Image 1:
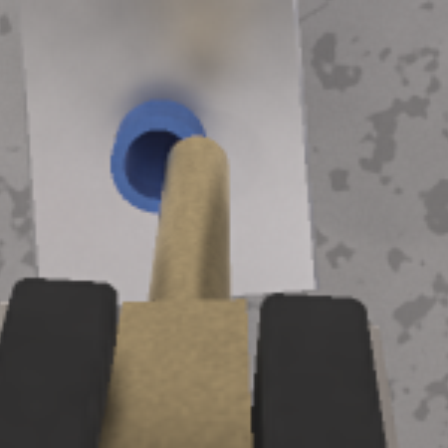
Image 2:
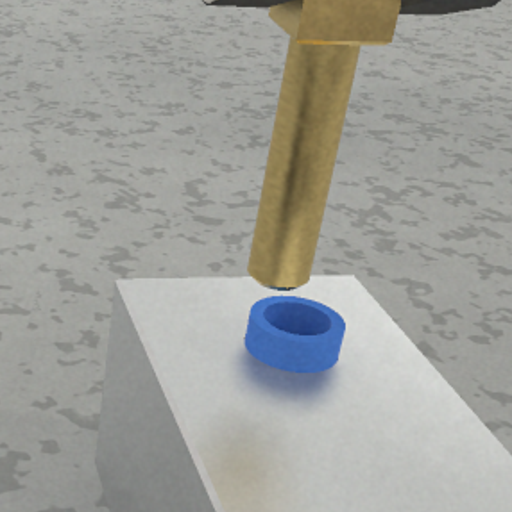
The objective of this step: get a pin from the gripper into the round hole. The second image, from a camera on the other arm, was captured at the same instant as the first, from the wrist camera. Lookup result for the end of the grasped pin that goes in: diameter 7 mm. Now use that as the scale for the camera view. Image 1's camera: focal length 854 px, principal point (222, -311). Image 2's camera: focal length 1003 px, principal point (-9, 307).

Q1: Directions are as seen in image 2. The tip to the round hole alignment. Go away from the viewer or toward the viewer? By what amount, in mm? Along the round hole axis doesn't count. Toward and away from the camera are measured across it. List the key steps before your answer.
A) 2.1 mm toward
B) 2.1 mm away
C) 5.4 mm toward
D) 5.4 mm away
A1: Image 2: tip at (276, 279), round hole at (297, 318)
Image 1: tip at (197, 164), round hole at (158, 164)
Let g be the gap along the axis, d the offset away from image 2's camera, and s the offset to the right in image 2
s ≈ -3.2 mm
In image 2 it looks 3.9 mm out along the axis: 0.88 g + 0.47 d + 0.01 s = 3.9
In image 1 it looks -0.6 mm out along the axis: 0.46 g + 0.86 d - 0.2 s = -0.6
Solving: g = 7.3 mm, d = -5.4 mm
Final answer: D

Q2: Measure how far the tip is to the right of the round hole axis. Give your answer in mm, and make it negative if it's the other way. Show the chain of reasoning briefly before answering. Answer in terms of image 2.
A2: Tip at (276, 279), round hole at (297, 318)
Gap along the axis ≈ 7.3 mm
Pushed straight in, it lands at (265, 333)
Its miss has a component of 27.7 px to the left
Scale that way ≈ 8.65 px/mm
Offset = 27.7 / 8.65 = 3.2 mm
Final answer: -3.2
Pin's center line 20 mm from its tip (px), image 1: (190, 286)
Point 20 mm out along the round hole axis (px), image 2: (331, 165)
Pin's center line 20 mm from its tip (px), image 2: (310, 112)
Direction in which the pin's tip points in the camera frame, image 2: [-0.04, 0.87, 0.50]
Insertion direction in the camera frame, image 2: [-0.04, 0.87, 0.50]
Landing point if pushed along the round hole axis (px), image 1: (199, 132)

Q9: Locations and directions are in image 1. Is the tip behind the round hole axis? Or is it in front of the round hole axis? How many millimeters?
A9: 4.3 mm in front
